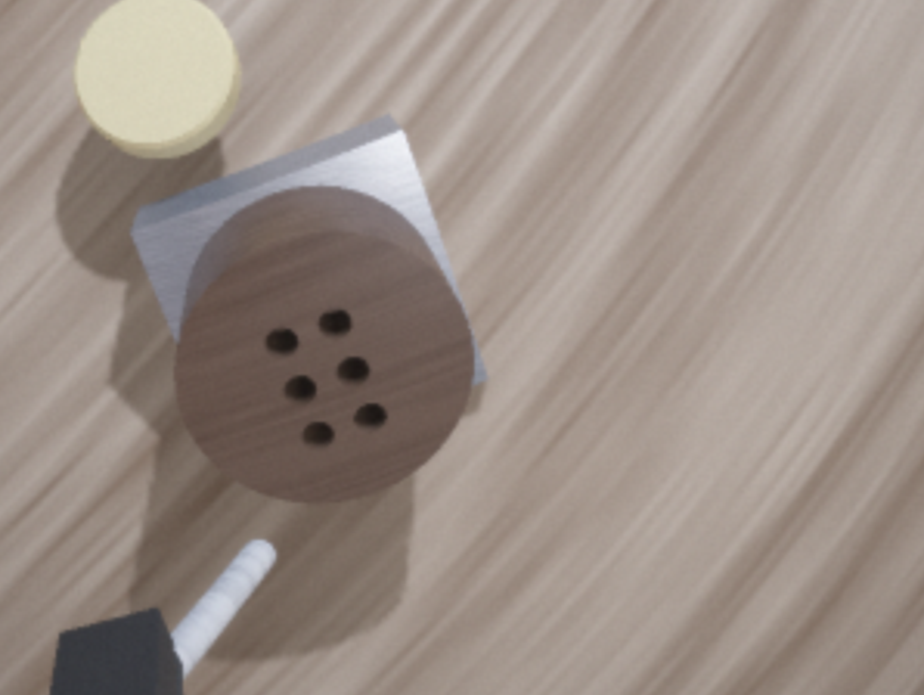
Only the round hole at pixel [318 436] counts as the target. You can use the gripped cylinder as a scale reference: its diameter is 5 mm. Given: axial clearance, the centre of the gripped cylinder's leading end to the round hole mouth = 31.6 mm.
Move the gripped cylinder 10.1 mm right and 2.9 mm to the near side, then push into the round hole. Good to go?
Not yet. Swing the gripped cylinder's tail end 19° right and 7° to the far side, pivoting on its tip. Then make that move, and slide it straight in.

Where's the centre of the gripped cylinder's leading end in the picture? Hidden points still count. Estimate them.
[261, 552]

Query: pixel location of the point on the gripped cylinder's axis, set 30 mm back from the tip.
[180, 651]

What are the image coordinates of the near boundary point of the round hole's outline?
[317, 421]

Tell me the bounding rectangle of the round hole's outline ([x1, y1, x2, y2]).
[301, 421, 334, 450]

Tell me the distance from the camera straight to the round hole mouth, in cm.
19.5 cm

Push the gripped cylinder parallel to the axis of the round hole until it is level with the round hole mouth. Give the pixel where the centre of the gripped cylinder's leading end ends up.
[259, 456]

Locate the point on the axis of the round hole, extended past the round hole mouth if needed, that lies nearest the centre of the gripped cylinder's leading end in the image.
[329, 530]
